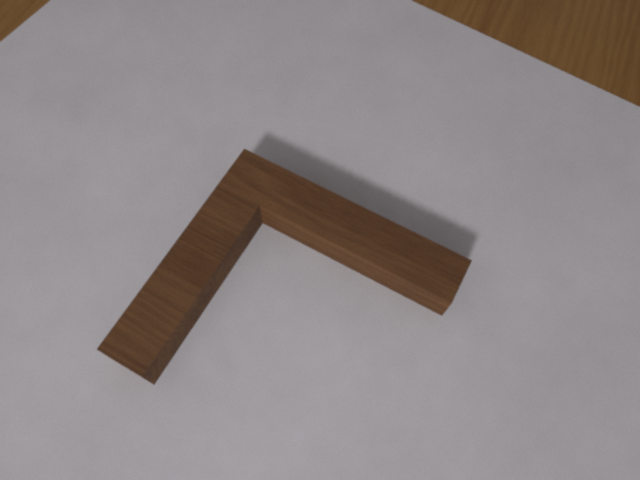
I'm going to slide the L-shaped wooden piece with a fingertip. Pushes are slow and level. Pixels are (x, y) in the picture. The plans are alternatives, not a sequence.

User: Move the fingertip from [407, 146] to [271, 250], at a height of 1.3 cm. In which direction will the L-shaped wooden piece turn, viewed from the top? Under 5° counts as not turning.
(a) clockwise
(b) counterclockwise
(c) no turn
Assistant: c

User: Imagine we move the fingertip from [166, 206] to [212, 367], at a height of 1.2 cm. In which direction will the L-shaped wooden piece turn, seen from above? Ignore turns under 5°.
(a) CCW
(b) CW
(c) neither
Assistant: a

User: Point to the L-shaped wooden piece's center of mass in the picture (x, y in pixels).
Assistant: [276, 251]

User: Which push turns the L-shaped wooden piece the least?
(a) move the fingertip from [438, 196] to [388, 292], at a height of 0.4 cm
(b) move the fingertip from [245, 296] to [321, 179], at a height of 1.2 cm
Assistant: (b)

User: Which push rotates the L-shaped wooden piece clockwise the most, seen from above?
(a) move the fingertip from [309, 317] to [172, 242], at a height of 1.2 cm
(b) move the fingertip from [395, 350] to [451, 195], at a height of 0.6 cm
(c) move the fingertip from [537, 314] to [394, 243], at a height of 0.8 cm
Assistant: (a)
